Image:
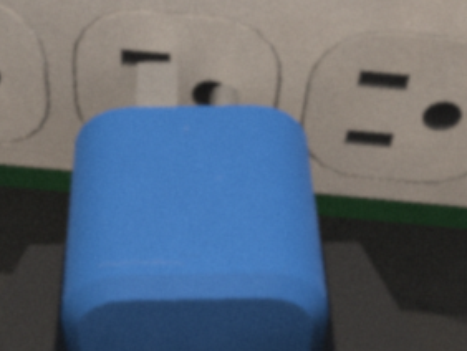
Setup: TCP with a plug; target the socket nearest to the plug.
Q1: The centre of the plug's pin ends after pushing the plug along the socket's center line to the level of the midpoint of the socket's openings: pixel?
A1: (189, 90)

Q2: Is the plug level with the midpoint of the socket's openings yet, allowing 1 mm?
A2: yes

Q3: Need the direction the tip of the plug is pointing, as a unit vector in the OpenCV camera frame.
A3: [-0.01, -0.80, 0.61]

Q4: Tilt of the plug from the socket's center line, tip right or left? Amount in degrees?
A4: 6° left

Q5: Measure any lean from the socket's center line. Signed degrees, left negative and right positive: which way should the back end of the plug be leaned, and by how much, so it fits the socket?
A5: -6°

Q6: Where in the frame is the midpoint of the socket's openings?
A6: (175, 92)

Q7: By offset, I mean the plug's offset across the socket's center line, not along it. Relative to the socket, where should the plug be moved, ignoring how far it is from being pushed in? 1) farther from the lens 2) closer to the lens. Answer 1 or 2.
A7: 1

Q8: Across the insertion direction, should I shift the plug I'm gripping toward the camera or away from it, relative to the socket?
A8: I should shift it away from the camera.

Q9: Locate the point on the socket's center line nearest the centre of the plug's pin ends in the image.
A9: (175, 96)

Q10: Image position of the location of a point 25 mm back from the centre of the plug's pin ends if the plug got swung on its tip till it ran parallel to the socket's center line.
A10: (175, 203)

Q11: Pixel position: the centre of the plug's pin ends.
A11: (189, 94)

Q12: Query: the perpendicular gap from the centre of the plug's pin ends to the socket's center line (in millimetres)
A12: 2.4
